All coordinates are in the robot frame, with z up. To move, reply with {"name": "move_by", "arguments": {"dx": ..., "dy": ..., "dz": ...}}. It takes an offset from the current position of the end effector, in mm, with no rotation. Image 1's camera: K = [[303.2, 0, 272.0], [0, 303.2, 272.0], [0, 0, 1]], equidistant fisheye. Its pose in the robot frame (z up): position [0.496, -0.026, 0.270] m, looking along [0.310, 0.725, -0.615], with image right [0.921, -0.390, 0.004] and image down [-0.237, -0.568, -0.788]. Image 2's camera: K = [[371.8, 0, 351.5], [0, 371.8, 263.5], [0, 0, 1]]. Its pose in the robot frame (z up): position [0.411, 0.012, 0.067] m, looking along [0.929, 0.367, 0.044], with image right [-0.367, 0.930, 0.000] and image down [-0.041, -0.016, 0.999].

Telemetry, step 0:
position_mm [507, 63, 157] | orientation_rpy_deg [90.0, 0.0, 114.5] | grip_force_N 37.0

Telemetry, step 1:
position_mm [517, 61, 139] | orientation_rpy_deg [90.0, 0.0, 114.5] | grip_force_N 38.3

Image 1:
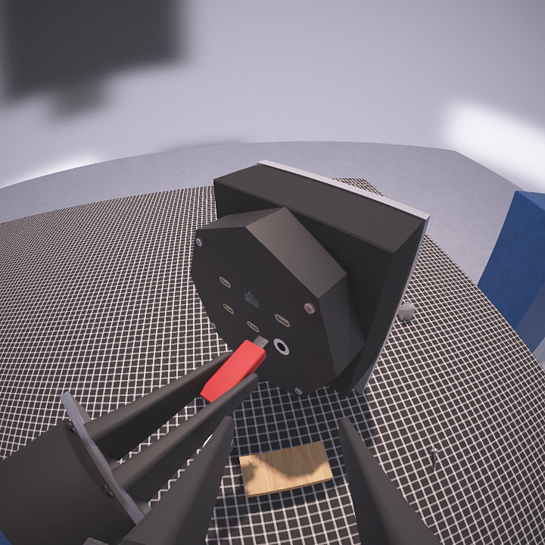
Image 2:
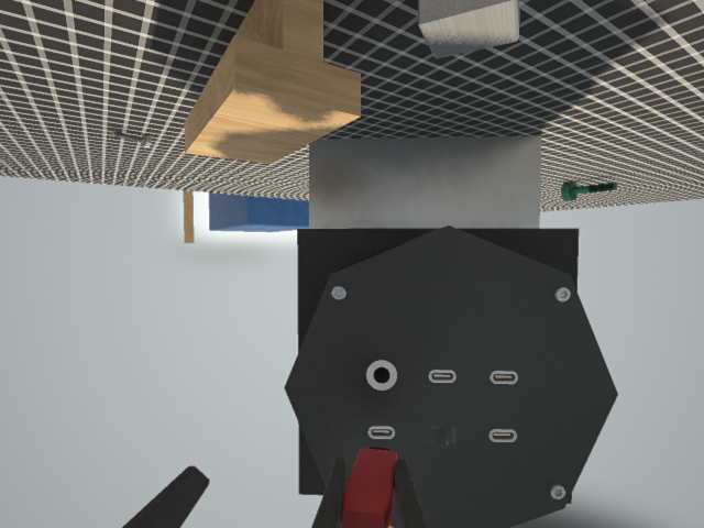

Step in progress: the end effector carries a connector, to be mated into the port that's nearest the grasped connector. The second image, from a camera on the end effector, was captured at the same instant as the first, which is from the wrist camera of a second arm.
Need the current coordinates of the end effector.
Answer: [517, 61, 139]
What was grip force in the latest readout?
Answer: 38.3 N
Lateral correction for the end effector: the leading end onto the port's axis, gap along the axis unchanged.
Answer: {"name": "move_by", "arguments": {"dx": 0, "dy": 1, "dz": 1}}
